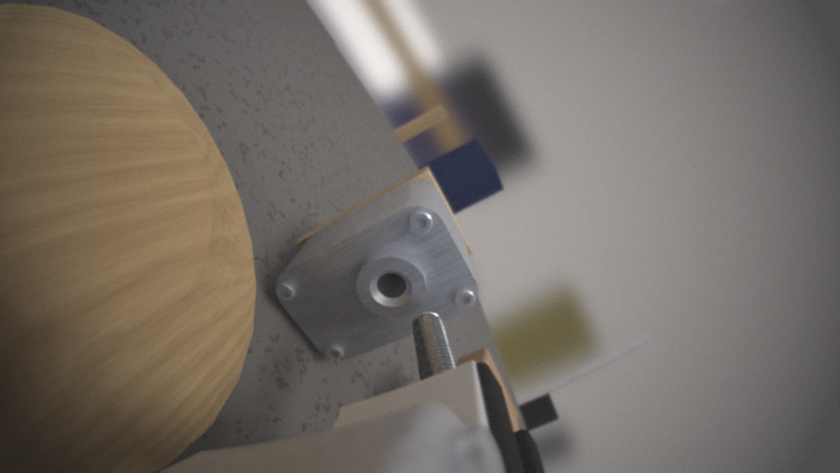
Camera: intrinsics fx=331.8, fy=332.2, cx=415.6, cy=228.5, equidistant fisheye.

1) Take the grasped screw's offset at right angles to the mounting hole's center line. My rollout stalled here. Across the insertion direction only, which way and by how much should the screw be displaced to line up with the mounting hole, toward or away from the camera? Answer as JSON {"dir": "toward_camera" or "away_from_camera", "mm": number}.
{"dir": "toward_camera", "mm": 3}

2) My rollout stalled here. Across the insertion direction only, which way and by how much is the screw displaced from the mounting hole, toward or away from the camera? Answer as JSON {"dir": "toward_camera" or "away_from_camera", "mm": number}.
{"dir": "away_from_camera", "mm": 3}

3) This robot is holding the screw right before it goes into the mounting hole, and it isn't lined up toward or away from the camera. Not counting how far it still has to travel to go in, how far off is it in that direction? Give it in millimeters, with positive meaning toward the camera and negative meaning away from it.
-3 mm

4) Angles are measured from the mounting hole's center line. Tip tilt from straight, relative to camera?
4° away from the camera.

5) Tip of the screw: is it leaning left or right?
Left.

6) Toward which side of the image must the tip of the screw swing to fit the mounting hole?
Right

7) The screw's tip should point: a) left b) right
b

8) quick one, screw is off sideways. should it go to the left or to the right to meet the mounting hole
to the left
